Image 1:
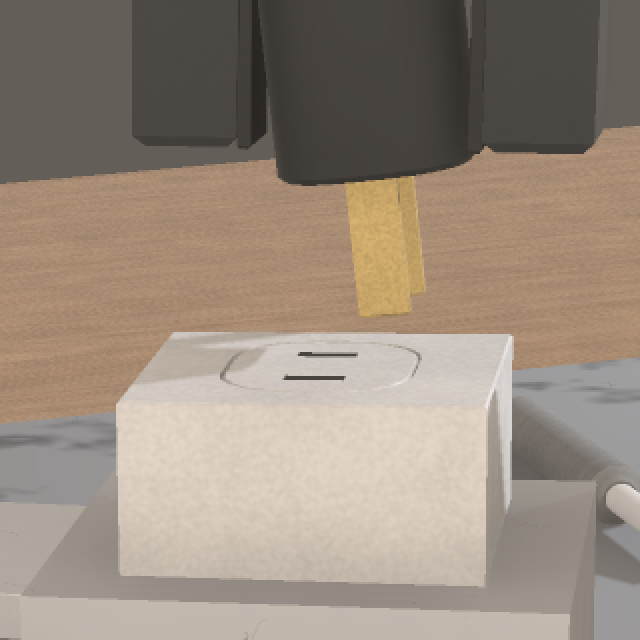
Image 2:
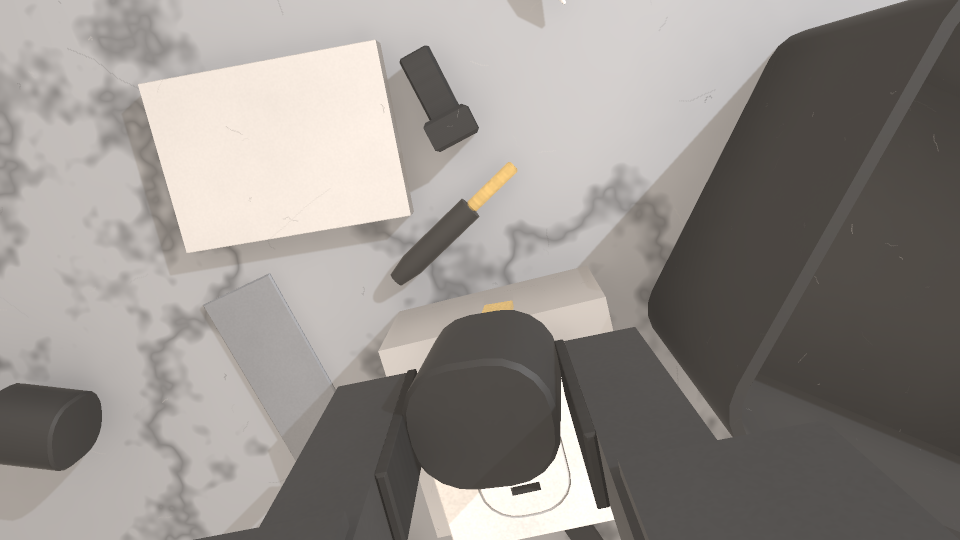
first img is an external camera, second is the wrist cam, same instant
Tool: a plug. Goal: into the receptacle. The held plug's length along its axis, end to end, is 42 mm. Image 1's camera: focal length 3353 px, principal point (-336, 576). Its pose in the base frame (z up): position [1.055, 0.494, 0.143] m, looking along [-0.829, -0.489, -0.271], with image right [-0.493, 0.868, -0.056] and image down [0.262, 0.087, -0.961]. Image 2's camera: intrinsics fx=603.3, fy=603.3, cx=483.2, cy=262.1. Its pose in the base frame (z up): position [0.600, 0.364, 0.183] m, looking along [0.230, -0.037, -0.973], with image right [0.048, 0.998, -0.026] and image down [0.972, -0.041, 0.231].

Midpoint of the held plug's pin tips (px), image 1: (393, 305)
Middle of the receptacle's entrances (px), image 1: (321, 366)
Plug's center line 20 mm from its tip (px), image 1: (376, 150)
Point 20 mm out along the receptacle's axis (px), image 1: (320, 199)
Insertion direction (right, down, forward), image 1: [0.06, 0.96, 0.27]
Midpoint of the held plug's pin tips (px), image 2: (505, 331)
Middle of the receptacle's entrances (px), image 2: (519, 465)
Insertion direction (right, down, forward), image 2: [0.03, -0.23, 0.97]
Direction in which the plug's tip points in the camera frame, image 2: [0.13, -0.25, 0.96]
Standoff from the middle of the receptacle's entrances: 0.5 mm
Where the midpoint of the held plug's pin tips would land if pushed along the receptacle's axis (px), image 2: (505, 331)
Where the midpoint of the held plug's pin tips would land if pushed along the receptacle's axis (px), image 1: (393, 309)

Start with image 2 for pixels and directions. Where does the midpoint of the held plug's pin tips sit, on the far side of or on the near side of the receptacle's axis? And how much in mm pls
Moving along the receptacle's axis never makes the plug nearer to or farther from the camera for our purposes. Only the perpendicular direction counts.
Near side, 33.8 mm

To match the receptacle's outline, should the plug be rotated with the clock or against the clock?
against

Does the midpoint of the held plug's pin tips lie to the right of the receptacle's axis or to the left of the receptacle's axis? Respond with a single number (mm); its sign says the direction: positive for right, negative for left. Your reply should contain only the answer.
-1.9

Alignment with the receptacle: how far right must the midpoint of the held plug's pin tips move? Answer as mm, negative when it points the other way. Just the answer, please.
1.9

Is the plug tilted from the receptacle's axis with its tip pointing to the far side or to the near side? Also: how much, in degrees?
Near side, 0.9°

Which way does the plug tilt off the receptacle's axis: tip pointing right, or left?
Right

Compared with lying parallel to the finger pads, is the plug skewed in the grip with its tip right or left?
Right

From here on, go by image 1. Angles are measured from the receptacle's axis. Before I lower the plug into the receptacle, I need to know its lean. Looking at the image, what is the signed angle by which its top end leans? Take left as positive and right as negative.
5.9°

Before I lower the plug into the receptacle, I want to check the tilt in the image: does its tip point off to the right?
Yes

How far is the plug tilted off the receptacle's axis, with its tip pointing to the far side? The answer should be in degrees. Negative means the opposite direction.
-1.0
